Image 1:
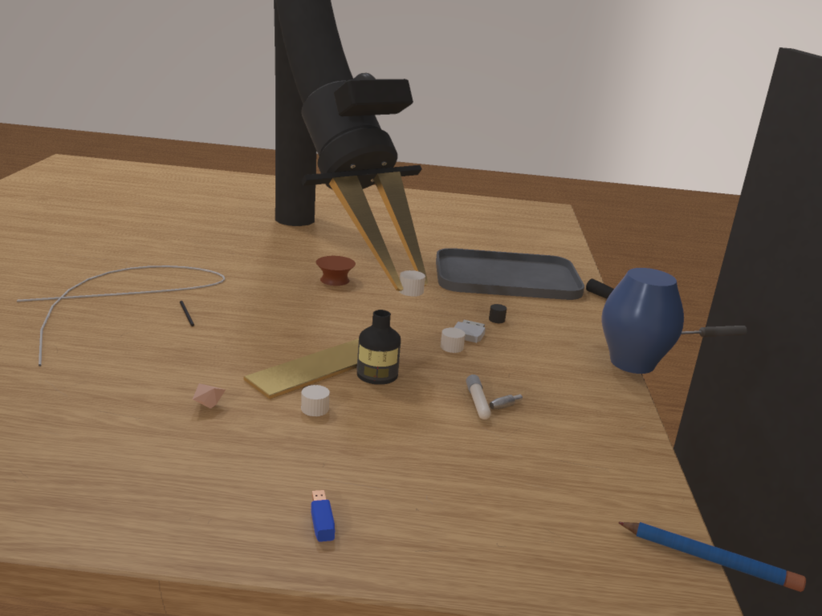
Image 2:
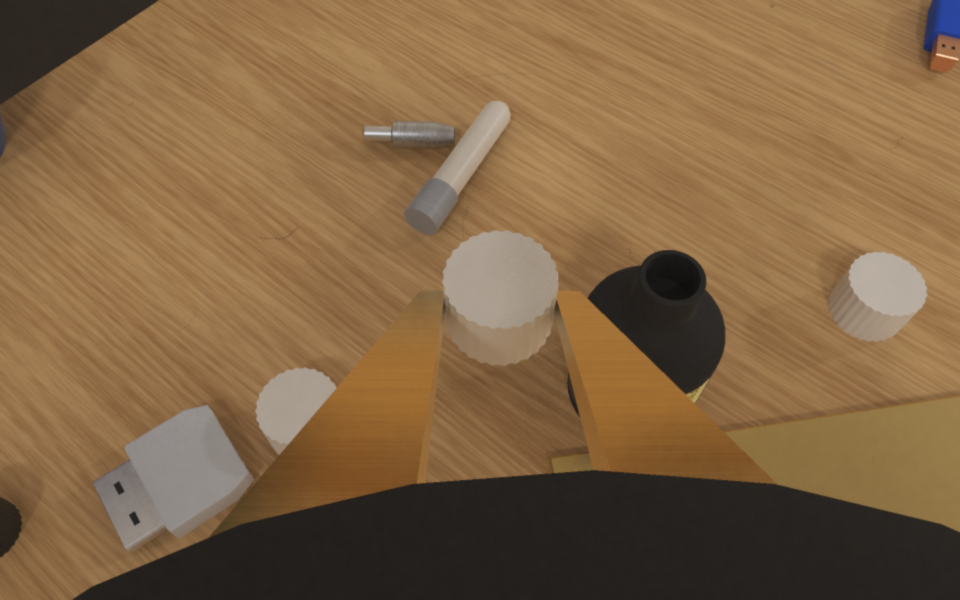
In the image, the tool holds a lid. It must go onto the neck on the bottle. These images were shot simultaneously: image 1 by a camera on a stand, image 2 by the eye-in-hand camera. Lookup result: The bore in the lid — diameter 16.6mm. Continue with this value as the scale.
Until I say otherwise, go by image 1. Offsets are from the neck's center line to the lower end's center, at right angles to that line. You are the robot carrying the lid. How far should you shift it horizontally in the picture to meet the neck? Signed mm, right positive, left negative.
-24.2 mm

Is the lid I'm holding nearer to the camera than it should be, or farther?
It's farther than it should be.
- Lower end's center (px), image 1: [411, 291]
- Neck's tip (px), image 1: [381, 313]
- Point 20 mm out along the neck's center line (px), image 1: [383, 291]
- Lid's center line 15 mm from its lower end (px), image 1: [412, 275]
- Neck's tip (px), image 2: [673, 276]
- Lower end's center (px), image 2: [499, 317]
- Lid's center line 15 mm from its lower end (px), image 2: [500, 280]
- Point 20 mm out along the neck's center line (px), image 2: [693, 224]
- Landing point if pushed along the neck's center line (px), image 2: [498, 334]
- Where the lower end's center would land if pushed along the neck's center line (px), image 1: [410, 299]

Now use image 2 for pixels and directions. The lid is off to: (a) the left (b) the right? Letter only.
a

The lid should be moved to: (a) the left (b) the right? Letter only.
b

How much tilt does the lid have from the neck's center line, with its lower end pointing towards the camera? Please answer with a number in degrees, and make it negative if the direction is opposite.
-1
